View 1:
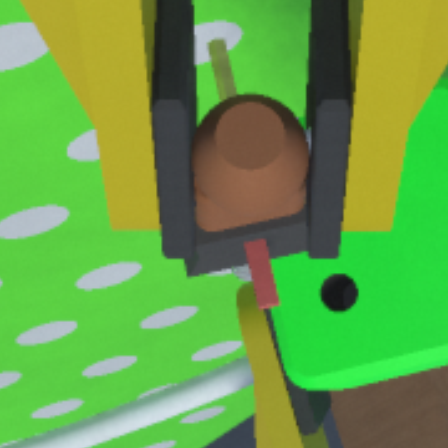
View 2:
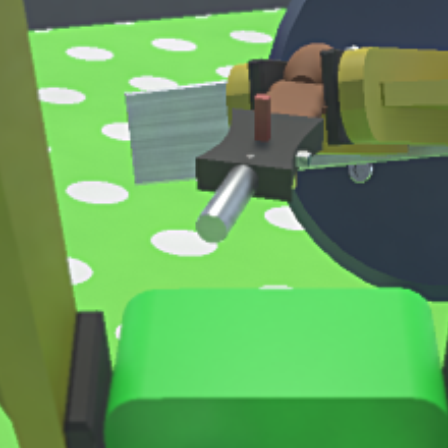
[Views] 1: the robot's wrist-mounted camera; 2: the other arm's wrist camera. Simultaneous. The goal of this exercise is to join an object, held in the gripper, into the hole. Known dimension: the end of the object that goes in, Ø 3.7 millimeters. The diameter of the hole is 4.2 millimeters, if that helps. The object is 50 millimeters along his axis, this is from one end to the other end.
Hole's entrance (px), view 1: (338,292)
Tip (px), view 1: (250,261)
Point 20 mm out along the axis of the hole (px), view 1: (296,282)
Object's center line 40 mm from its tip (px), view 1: (250,170)
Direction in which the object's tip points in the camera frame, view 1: [0.01, 0.22, 0.98]
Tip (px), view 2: (211,229)
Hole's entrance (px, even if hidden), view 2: (217,369)
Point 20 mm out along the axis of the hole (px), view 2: (224,256)
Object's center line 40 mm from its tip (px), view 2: (304,88)
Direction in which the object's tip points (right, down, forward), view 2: [-0.28, 0.60, -0.75]
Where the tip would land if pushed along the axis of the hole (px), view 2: (199,386)
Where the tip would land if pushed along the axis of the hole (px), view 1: (319,280)

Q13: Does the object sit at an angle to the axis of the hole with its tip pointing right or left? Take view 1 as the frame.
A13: Left

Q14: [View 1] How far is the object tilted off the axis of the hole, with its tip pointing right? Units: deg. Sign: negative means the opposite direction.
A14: -15.0

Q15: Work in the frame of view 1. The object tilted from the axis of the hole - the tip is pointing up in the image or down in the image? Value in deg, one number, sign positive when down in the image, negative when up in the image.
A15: 4.8

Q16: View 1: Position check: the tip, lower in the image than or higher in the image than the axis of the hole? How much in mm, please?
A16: Higher, 1.4 mm
